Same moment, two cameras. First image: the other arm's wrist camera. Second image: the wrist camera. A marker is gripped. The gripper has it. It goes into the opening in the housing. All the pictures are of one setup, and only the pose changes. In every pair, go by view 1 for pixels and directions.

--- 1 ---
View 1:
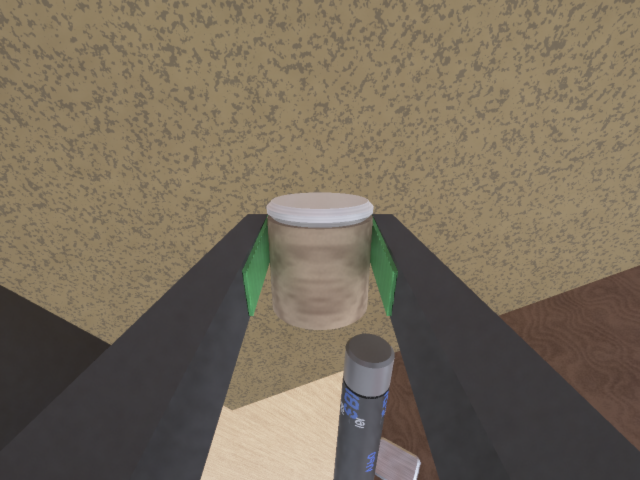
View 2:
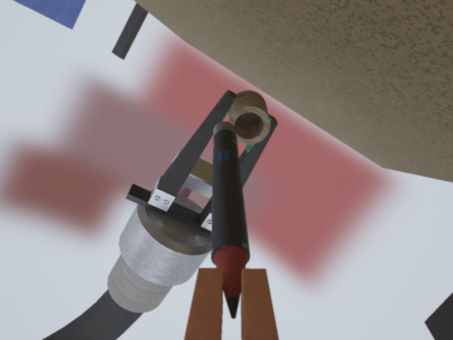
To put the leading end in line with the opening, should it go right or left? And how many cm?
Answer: left, 1.62 cm
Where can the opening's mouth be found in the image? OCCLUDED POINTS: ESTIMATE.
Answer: [319, 301]

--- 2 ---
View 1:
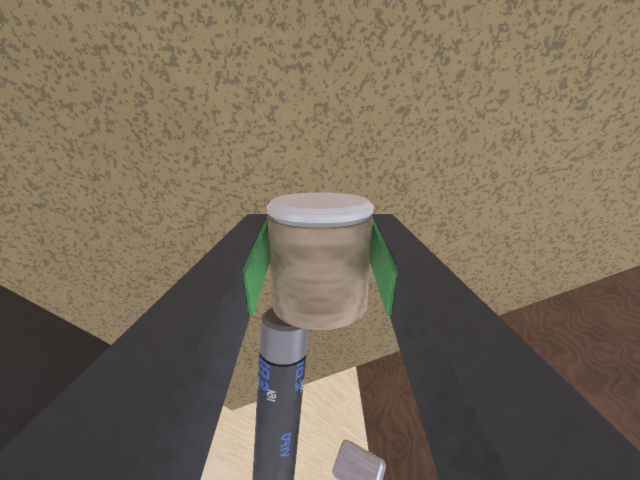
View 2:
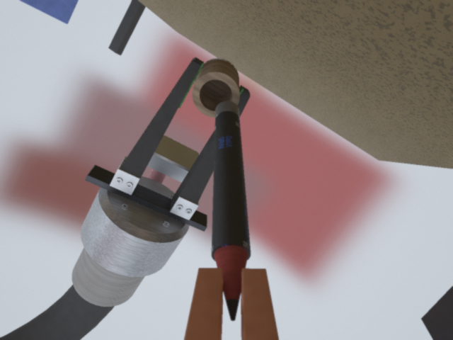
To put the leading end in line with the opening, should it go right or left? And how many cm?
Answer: right, 1.07 cm
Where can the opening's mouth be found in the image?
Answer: [319, 301]

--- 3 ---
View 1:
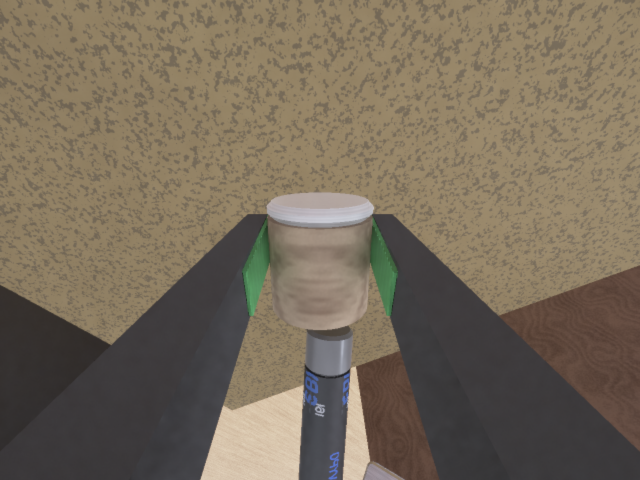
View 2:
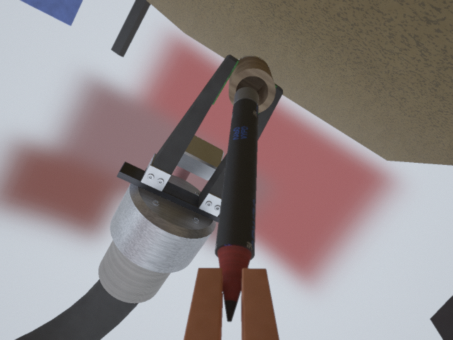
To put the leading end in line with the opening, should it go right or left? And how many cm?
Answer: left, 0.33 cm
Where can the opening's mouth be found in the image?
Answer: [319, 301]

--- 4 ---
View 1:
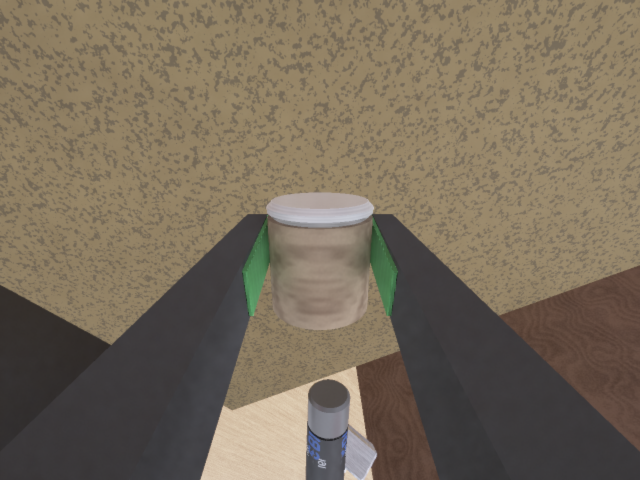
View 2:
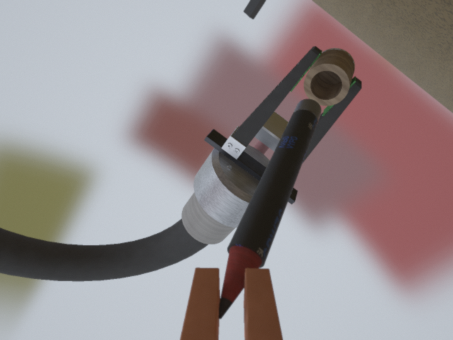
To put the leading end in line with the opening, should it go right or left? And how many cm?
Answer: left, 0.33 cm
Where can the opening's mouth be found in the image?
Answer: [319, 301]

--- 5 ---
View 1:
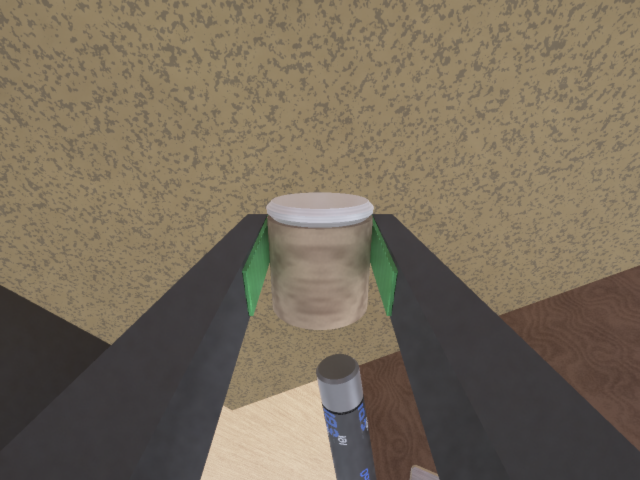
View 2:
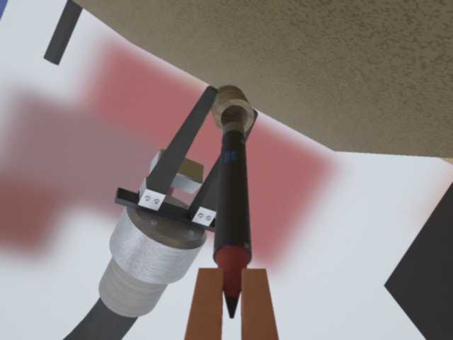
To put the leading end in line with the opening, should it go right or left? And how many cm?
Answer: left, 0.58 cm
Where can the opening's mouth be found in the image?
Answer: [319, 301]

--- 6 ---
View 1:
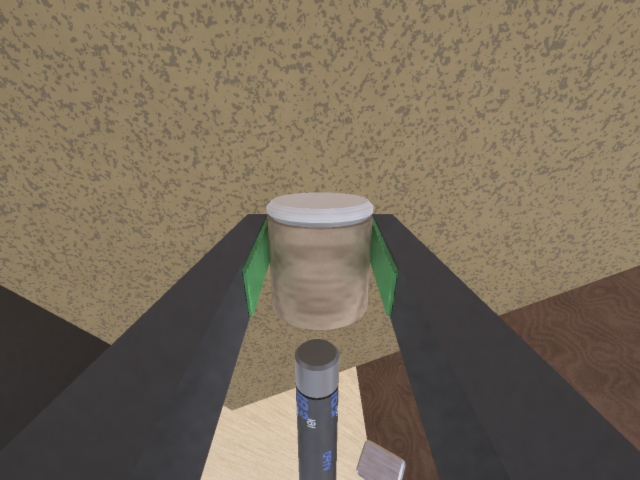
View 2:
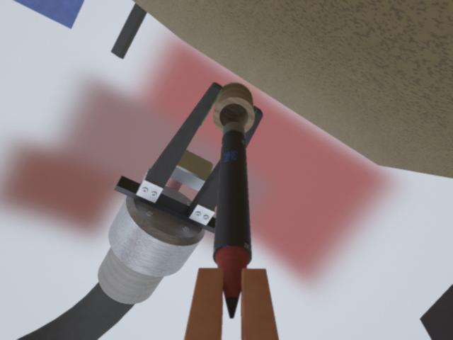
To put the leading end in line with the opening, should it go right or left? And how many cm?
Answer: right, 0.10 cm
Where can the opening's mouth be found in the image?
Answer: [319, 301]
